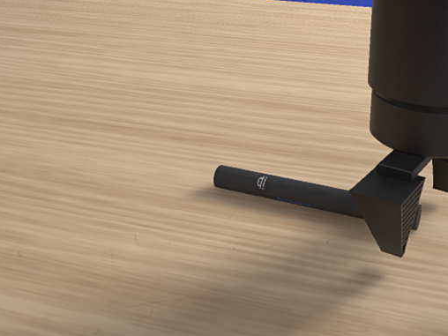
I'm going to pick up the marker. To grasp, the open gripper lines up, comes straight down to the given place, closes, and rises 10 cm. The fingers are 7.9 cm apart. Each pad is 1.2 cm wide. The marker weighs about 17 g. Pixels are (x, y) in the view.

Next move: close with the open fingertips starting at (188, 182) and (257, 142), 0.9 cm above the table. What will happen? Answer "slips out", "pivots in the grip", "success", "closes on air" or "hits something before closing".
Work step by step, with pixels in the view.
Way in: clear.
Between the pads: nothing. They close 0.3 cm to the side of it.
Answer: closes on air
